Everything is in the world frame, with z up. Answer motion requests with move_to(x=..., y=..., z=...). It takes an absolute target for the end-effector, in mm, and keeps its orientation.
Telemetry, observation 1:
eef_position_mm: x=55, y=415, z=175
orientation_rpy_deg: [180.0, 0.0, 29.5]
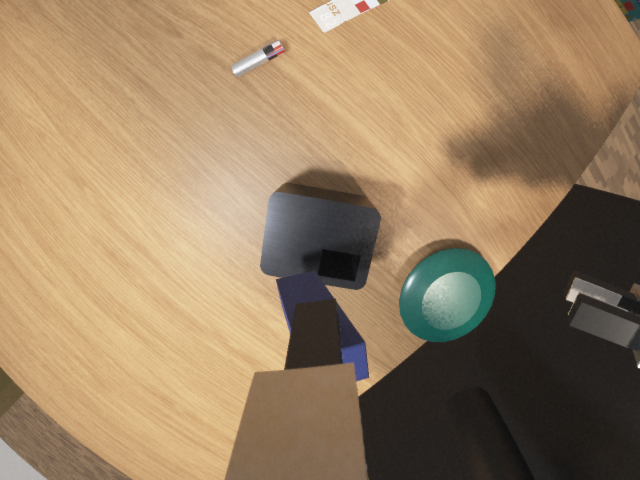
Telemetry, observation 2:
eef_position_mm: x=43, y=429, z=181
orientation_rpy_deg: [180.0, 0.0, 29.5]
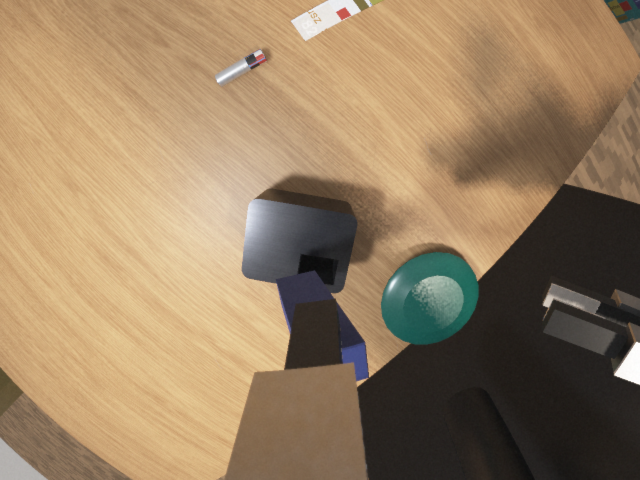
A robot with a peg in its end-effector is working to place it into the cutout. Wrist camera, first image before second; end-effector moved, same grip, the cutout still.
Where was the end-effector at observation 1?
x=55, y=415, z=175

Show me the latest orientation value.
[180.0, 0.0, 29.5]
